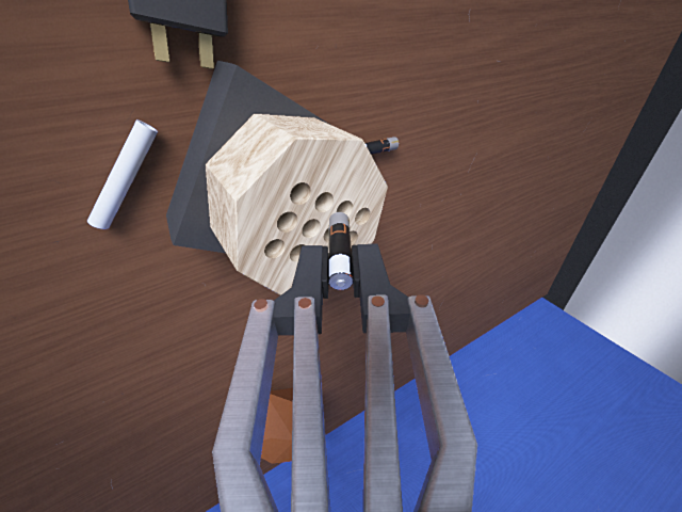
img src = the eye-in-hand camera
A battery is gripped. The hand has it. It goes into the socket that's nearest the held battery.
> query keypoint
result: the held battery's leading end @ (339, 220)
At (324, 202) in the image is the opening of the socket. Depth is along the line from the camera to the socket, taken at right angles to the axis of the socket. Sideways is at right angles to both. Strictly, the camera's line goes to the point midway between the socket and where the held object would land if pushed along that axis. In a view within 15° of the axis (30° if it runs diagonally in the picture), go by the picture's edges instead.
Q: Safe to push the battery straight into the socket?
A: No. Tilt the battery's tail end 25.5° toward the top of the picture and 21.8° away from the viewer, pivoting on its tip. Move the battery 2.5 mm toward the top of the picture and 3.9 mm toward the viewer. Then guide it straight in.
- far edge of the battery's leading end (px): (344, 226)
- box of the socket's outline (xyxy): [314, 192, 333, 212]
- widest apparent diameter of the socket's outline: 22 px
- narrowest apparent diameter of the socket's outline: 17 px
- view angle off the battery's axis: 34.4°
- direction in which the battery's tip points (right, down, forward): [-0.02, -0.66, 0.75]

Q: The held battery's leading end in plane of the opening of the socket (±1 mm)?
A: no
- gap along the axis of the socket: 13.2 mm
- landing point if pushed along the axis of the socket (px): (325, 209)
